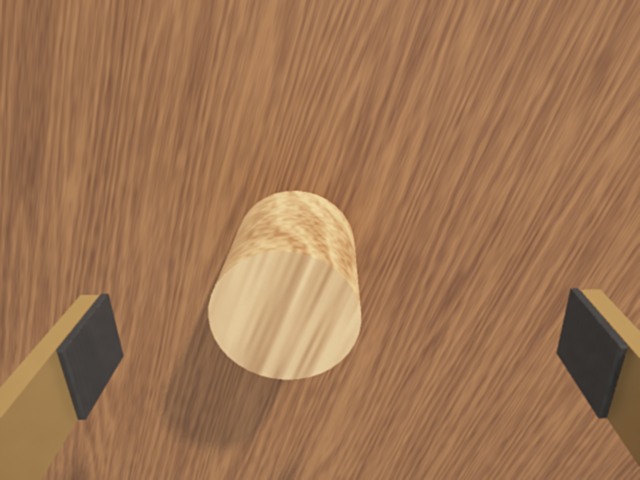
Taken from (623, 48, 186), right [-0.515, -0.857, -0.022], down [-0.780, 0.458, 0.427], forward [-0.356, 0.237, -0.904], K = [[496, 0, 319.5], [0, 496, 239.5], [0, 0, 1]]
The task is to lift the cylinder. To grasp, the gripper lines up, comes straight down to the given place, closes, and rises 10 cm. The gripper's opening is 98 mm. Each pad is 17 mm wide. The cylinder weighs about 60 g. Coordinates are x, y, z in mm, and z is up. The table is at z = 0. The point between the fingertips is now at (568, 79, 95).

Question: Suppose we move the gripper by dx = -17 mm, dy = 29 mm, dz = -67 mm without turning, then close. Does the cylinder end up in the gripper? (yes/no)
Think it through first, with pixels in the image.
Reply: Open fingertips: (157, 284) and (423, 281)
Their height above the table: 28 mm
Way in: clear.
The fingers overlap it by 26 mm from their tips.
Width at the pads: 48 mm
Once gripped, the pads press on it head-on.
Weight: about 60 g
Center of mass: (290, 278), 2 mm horizontally from the middle of where it's gripped
The pads can hold that.
Answer: yes

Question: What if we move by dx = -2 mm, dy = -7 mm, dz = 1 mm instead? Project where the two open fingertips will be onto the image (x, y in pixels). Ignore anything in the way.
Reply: (145, 320) and (601, 316)

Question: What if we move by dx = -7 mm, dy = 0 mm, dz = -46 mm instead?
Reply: (190, 256) and (507, 252)

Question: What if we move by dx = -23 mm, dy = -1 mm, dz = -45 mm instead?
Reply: (222, 293) and (531, 290)

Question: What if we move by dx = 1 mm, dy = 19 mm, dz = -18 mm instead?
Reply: (87, 312) and (461, 309)

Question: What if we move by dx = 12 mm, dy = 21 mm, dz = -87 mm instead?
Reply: (142, 193) and (399, 188)

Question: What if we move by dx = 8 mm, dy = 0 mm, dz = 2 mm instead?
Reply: (88, 302) and (552, 297)

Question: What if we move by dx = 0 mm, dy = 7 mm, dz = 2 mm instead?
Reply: (90, 342) and (535, 339)

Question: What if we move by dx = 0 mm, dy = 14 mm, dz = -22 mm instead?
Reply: (110, 299) and (477, 295)
